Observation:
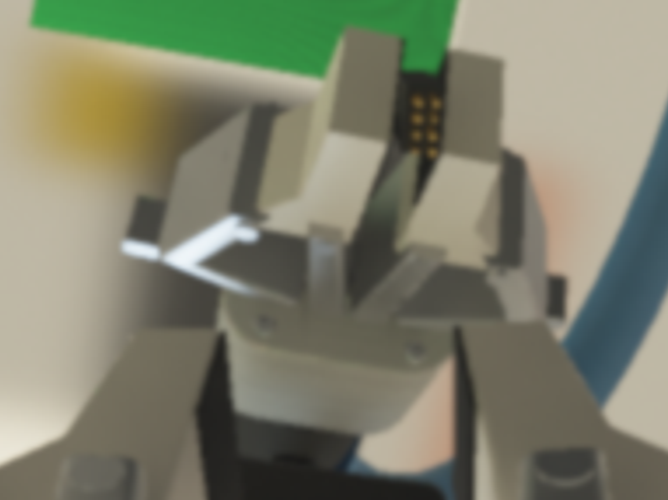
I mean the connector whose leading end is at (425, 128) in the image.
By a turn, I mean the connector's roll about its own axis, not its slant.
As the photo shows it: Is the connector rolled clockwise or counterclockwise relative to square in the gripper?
counterclockwise
